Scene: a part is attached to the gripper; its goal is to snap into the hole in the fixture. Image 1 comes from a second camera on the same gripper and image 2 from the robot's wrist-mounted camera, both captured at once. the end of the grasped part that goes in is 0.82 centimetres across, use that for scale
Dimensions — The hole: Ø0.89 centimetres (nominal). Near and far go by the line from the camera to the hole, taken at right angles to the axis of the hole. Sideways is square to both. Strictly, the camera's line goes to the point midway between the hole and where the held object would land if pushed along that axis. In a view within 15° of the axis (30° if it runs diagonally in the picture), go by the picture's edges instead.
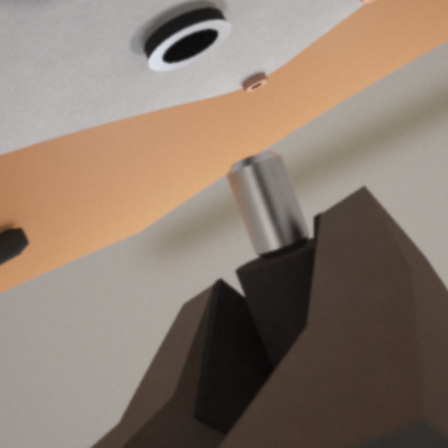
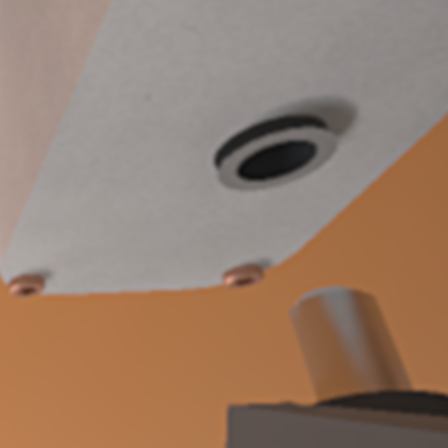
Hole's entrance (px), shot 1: (190, 46)
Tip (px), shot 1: (251, 157)
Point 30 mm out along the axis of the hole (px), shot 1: (286, 233)
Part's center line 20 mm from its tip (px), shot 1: (300, 291)
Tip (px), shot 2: (328, 299)
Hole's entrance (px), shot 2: (275, 161)
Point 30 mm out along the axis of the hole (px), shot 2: (386, 394)
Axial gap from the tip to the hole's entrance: 18.4 mm
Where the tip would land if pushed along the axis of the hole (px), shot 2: (267, 167)
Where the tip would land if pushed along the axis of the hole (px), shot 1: (194, 47)
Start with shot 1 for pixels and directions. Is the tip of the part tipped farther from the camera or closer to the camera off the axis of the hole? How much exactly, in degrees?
Closer, 2.4°
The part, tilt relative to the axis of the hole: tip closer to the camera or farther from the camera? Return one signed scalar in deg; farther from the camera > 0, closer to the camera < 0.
-2.4
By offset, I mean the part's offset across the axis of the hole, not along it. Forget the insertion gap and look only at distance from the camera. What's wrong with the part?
Too far from the camera.
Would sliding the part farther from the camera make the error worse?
Yes
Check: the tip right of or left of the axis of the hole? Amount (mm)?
Right, 0.5 mm
